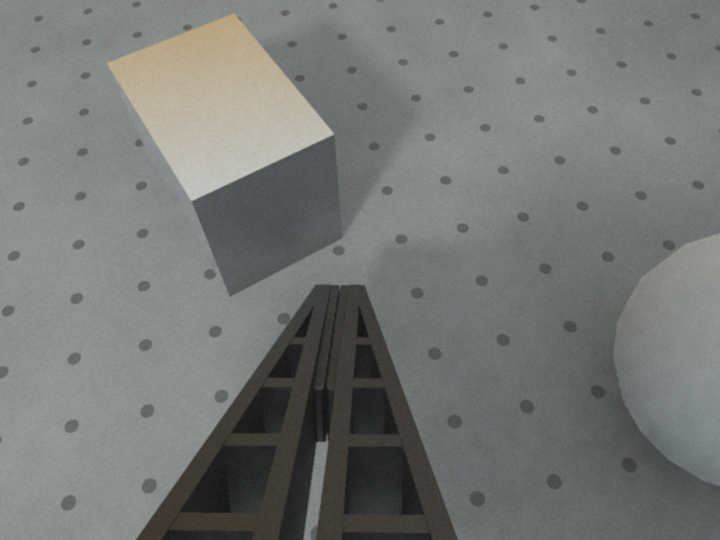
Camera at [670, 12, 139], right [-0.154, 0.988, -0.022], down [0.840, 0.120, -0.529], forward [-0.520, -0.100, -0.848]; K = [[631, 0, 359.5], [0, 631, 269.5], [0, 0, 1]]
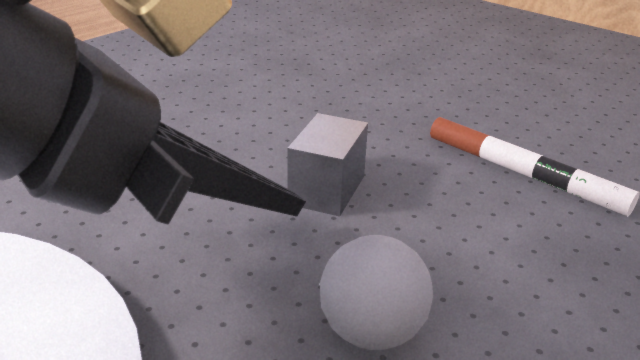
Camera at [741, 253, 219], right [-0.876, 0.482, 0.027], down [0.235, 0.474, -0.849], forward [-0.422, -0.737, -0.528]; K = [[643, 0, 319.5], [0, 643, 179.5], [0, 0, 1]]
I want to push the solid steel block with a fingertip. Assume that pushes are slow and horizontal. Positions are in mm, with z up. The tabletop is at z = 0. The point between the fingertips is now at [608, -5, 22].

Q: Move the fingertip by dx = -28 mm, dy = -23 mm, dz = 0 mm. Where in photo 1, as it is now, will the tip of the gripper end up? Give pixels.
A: [266, 192]

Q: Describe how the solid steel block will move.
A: It slides along with almost no turn.

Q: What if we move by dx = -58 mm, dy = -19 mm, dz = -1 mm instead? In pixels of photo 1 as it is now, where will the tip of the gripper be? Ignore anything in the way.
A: [308, 107]

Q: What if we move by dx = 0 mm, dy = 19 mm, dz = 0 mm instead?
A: [432, 317]
